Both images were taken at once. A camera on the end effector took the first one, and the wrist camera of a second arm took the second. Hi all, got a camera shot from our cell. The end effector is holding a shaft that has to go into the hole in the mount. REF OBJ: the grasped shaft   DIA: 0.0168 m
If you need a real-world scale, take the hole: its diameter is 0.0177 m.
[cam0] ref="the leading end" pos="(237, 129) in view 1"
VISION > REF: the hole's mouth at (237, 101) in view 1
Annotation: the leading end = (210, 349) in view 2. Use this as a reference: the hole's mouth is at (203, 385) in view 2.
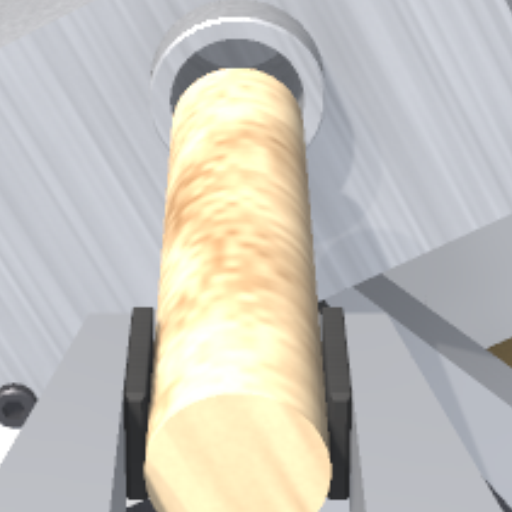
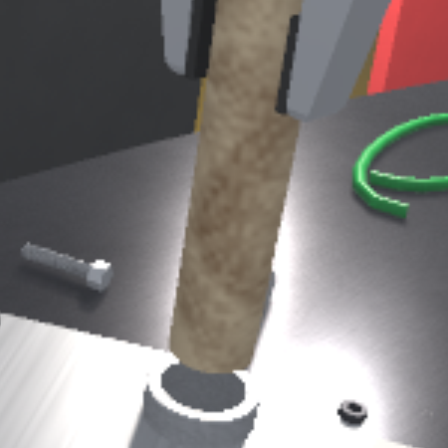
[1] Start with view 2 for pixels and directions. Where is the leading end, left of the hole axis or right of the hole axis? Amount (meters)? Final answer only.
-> 0.0000 m
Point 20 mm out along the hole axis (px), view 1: (237, 167)
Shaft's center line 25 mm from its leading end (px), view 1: (237, 219)
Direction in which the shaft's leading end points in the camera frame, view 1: [0.00, -0.39, 0.92]
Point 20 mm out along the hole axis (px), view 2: (219, 299)
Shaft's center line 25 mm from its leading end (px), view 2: (231, 235)
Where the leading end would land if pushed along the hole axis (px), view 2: (204, 385)
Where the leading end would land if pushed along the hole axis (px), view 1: (237, 101)
